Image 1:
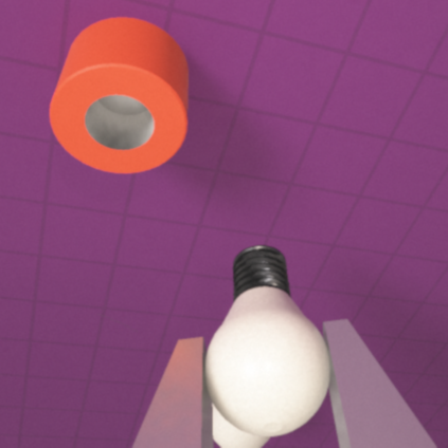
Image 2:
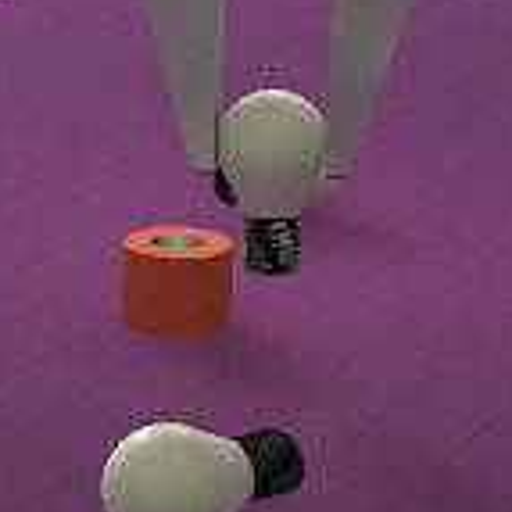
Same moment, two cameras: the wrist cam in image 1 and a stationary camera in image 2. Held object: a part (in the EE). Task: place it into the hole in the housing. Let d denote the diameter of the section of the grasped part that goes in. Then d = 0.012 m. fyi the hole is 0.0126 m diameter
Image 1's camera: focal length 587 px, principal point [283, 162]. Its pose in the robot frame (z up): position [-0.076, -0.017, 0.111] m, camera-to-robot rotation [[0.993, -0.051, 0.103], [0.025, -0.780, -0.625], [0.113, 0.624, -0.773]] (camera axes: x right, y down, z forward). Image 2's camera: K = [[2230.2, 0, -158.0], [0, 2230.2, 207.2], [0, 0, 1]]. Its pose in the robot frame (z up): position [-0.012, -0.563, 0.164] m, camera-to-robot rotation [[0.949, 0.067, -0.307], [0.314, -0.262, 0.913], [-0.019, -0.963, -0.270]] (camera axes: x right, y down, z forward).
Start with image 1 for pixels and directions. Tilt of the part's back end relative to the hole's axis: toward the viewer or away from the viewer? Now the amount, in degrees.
Toward, 1 degree

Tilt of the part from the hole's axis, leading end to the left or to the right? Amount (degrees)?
Right, 1 degree

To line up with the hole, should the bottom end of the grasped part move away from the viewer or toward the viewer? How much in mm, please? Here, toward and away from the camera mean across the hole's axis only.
Toward, 32.3 mm
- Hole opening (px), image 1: [119, 123]
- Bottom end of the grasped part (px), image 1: [259, 262]
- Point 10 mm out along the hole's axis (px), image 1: [113, 156]
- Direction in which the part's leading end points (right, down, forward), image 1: [-0.09, -0.61, 0.79]
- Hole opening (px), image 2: [177, 241]
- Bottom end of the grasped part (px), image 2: [271, 267]
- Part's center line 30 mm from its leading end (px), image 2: [273, 126]
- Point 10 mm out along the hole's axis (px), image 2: [178, 199]
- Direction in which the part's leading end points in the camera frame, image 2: [0.03, 0.97, 0.24]
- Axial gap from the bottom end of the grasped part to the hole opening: 6.1 mm
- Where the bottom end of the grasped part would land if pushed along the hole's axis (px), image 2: [270, 295]
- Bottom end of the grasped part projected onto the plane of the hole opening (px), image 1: [257, 242]
